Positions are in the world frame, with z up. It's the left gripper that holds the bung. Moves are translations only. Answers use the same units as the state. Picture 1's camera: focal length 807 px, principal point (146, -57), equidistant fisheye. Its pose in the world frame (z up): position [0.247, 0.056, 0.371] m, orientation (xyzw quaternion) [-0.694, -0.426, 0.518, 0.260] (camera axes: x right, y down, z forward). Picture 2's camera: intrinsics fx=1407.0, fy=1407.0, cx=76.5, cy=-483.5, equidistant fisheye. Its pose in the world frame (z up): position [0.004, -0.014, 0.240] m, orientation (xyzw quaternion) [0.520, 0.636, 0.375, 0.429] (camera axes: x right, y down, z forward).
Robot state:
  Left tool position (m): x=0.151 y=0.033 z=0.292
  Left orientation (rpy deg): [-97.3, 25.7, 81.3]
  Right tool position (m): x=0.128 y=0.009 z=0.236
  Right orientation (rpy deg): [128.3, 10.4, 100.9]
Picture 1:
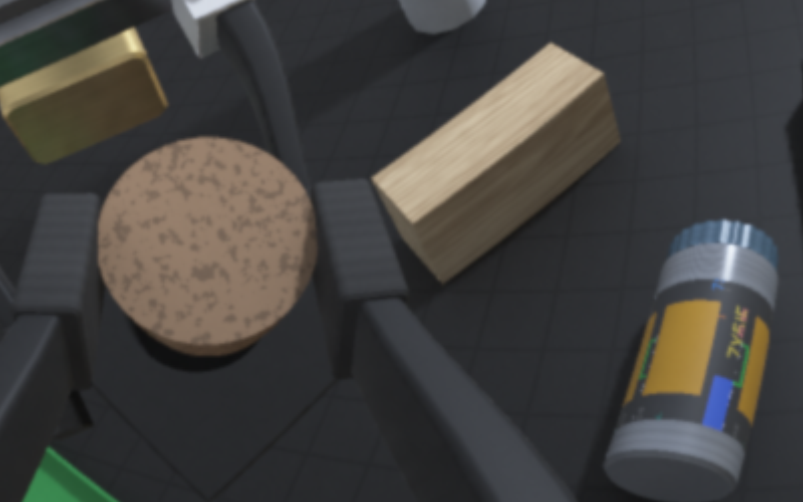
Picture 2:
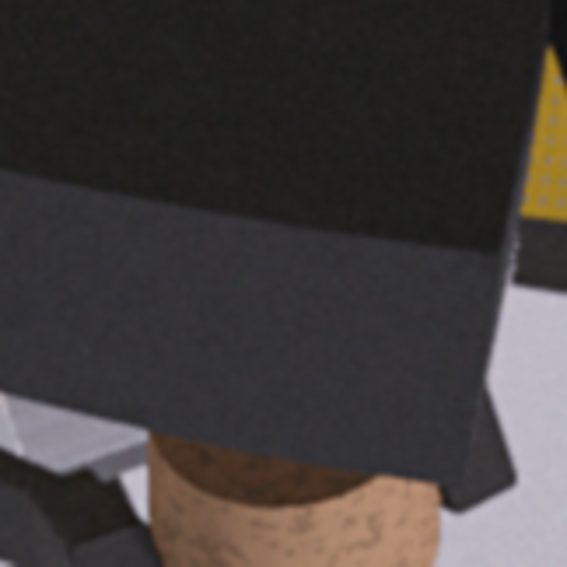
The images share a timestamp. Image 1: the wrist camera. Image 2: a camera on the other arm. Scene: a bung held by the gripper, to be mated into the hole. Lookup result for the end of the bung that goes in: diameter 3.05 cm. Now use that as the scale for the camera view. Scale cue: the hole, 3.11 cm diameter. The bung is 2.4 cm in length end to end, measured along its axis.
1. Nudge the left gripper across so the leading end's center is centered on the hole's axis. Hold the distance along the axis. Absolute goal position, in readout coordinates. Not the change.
x=0.150 y=0.031 z=0.294
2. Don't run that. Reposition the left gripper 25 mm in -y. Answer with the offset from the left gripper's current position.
x=0.000 y=-0.025 z=0.000
